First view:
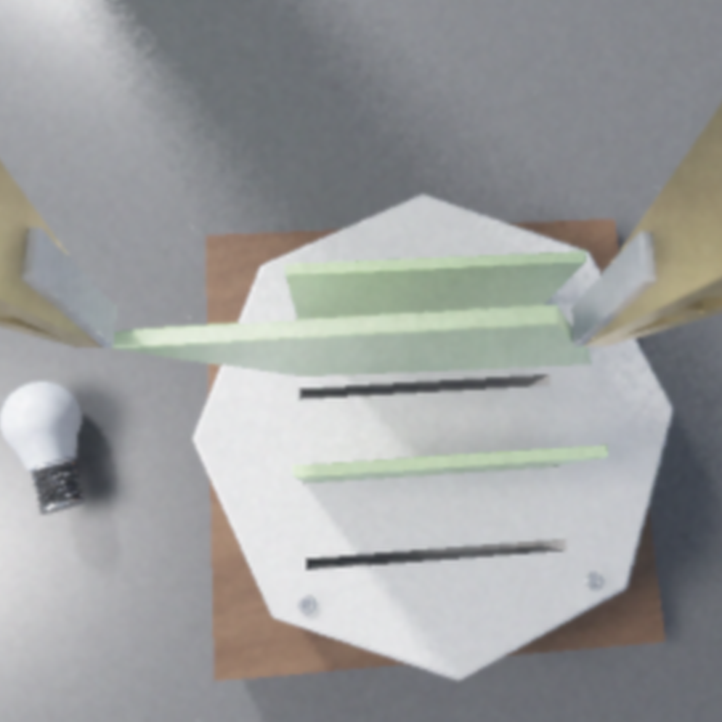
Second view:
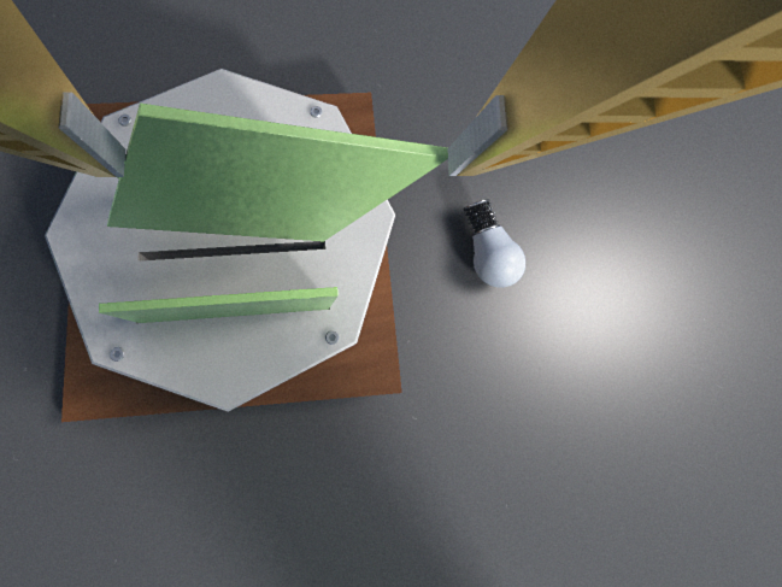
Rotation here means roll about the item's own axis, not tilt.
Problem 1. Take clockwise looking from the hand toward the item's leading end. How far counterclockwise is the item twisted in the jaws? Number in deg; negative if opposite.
1
